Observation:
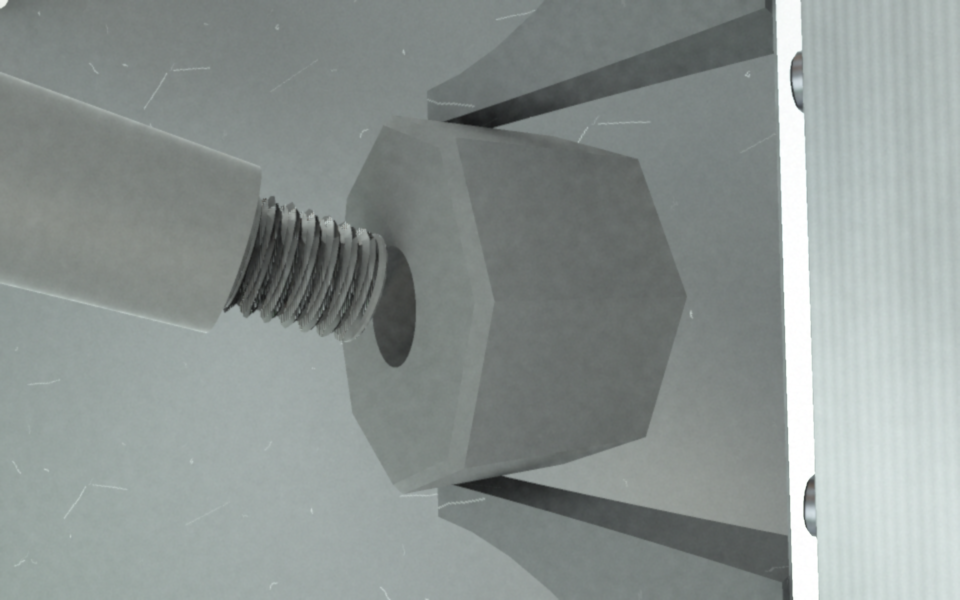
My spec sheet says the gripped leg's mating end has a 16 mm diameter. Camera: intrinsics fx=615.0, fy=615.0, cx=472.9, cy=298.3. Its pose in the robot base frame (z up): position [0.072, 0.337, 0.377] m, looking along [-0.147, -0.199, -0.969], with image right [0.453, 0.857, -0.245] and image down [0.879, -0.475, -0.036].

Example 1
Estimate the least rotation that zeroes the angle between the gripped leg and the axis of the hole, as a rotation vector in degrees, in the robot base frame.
[7, 9, 12]

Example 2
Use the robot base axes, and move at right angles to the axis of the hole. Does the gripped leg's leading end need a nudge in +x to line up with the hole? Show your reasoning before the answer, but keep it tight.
Move down in the image ≈ 2.6 mm, along [0.89, -0.46, -0.05]
Move away from the camera ≈ -0.5 mm, along [-0.34, -0.59, -0.73]
x: 2.6 × 0.89 + -0.5 × -0.34 = 2.5 mm
Answer: yes

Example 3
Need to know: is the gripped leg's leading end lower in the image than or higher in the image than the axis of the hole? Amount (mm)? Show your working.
Leading end at (363, 288), hole at (391, 306)
Gap along the axis ≈ 3.9 mm
Pushed straight in, it lands at (390, 288)
Its miss has a component of 18.7 px up in the image
Scale that way ≈ 7.09 px/mm
Offset = 18.7 / 7.09 = 2.6 mm
Answer: higher, 2.6 mm

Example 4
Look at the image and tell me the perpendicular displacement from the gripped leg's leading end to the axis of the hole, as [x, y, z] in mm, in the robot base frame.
[2.5, -0.9, 0.2]

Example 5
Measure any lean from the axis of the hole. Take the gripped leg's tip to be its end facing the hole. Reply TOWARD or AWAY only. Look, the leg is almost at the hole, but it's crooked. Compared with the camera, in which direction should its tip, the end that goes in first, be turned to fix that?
TOWARD

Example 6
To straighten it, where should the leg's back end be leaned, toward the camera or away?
It should be leaned away from the camera.

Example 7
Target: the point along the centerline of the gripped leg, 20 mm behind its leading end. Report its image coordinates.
(214, 243)

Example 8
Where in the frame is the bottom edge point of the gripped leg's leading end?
(350, 339)

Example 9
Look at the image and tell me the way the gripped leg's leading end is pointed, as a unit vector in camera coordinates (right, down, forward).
[0.83, 0.27, 0.49]

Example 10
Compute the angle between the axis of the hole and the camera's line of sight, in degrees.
69 degrees

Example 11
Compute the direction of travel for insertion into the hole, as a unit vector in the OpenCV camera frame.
[0.88, -0.02, 0.48]

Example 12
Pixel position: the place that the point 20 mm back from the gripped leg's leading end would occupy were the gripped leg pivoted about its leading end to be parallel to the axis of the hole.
(206, 290)

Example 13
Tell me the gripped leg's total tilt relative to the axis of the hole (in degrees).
17 degrees
